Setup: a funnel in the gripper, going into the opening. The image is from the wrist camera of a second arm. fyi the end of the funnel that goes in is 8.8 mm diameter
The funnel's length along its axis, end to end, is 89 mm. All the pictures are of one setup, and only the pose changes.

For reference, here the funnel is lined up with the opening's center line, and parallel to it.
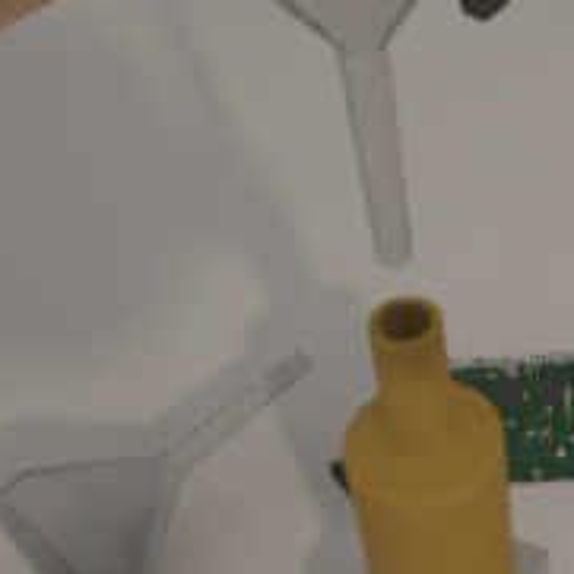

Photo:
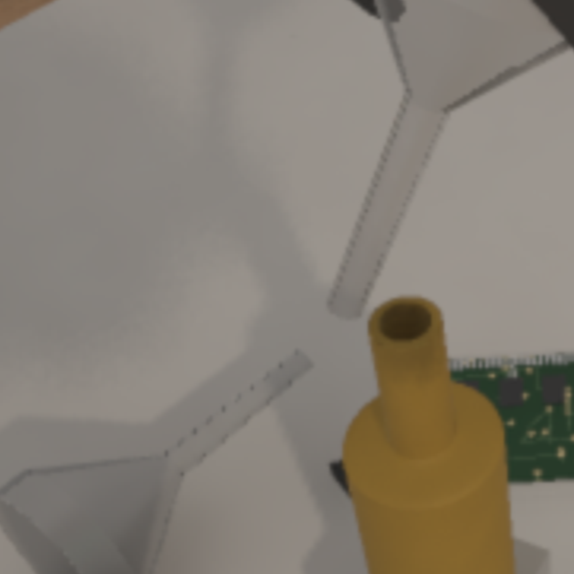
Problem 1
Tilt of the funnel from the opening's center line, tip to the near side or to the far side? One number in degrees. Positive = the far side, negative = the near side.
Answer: -5.1
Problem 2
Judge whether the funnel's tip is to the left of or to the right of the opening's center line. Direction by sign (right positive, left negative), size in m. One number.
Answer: -0.0111
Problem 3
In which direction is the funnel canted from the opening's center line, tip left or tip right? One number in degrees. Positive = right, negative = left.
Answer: -25.5
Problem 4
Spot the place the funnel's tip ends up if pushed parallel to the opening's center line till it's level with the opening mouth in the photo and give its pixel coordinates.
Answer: (347, 324)
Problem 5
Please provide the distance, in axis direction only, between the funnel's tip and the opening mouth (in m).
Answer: 0.0048 m

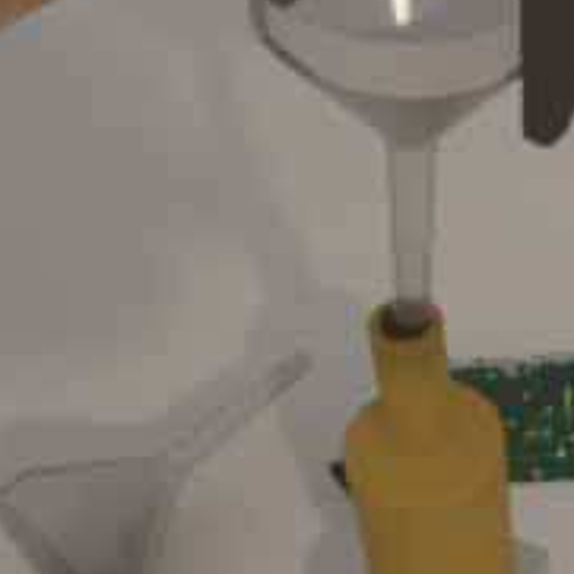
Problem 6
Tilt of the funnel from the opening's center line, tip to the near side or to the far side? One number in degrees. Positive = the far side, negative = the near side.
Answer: 4.9
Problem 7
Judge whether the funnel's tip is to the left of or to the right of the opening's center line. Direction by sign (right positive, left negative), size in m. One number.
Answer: 0.0016
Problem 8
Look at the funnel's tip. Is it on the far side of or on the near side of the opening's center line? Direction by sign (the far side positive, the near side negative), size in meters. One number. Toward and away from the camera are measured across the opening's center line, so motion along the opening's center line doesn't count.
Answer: 0.0006
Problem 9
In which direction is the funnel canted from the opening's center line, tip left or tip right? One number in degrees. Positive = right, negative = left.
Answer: -5.0
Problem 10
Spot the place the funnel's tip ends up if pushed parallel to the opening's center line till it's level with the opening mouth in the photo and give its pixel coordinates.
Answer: (413, 318)
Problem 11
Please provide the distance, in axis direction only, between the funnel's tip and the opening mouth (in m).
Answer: 0.0013 m

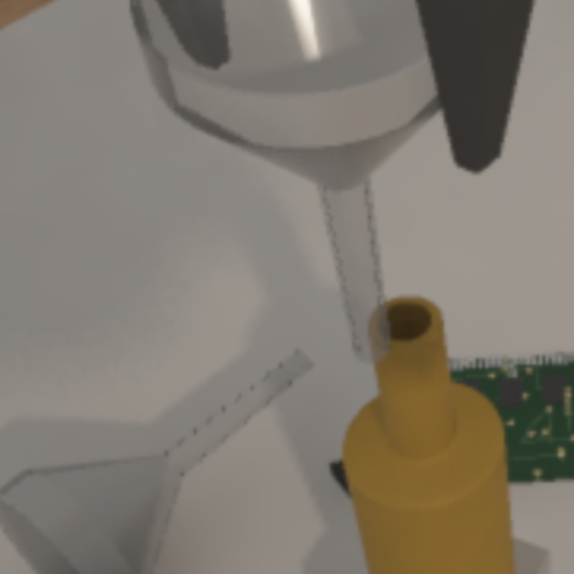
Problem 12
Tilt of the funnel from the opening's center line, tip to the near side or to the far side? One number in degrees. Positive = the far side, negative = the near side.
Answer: 5.4
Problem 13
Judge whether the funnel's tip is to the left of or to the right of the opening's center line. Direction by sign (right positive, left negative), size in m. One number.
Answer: -0.0071
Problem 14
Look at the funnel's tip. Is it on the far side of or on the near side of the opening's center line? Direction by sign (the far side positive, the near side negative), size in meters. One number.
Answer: -0.0066
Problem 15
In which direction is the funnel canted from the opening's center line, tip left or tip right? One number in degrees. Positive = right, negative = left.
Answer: -0.6
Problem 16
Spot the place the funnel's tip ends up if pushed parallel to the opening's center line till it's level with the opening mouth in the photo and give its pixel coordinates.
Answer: (373, 352)
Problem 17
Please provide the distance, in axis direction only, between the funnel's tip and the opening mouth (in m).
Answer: 0.0012 m

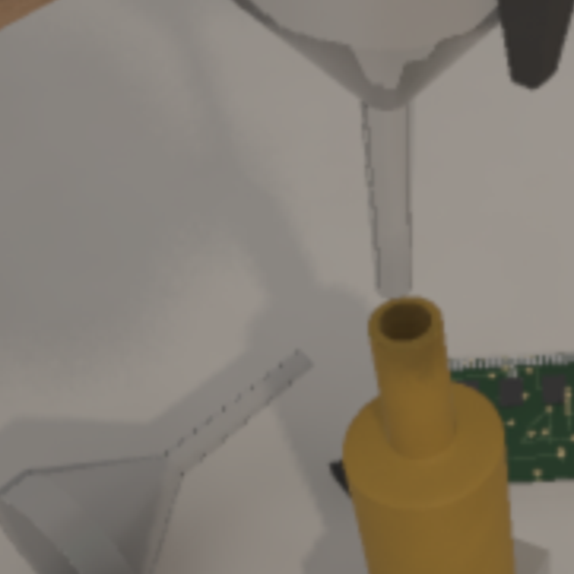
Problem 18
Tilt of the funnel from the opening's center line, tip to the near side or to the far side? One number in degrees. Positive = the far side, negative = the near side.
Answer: 4.7
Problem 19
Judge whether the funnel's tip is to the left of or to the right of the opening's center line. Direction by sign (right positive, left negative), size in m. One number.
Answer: -0.0011
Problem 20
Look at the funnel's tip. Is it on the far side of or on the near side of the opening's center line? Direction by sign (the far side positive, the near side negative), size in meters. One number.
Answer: -0.0008
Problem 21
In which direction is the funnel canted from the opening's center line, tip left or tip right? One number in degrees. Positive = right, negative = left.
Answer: -4.4
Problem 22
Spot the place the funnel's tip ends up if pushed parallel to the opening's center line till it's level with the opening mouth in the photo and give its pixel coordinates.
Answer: (400, 325)
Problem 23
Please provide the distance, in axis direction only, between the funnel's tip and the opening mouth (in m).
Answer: 0.0115 m

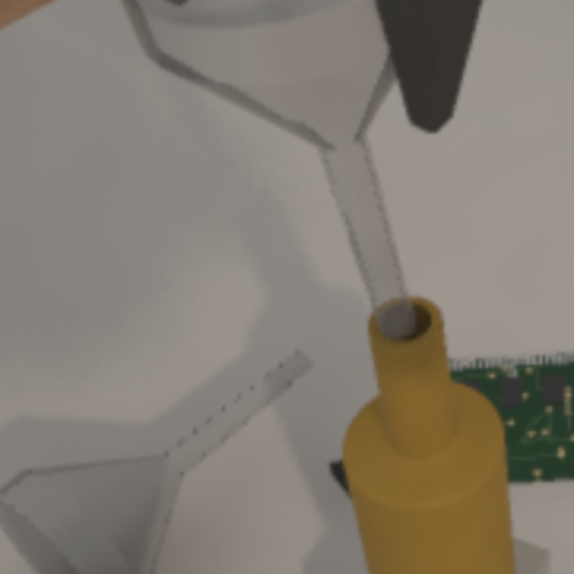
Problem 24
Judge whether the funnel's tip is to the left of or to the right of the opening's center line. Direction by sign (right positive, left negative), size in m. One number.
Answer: -0.0015
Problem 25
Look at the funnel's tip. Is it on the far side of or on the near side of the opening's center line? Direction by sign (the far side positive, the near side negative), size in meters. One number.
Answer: -0.0013
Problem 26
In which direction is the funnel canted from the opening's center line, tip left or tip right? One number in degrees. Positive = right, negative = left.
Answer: 5.3
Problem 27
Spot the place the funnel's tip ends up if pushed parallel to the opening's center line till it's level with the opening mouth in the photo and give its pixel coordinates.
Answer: (398, 327)
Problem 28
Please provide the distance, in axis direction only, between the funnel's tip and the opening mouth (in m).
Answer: 0.0005 m
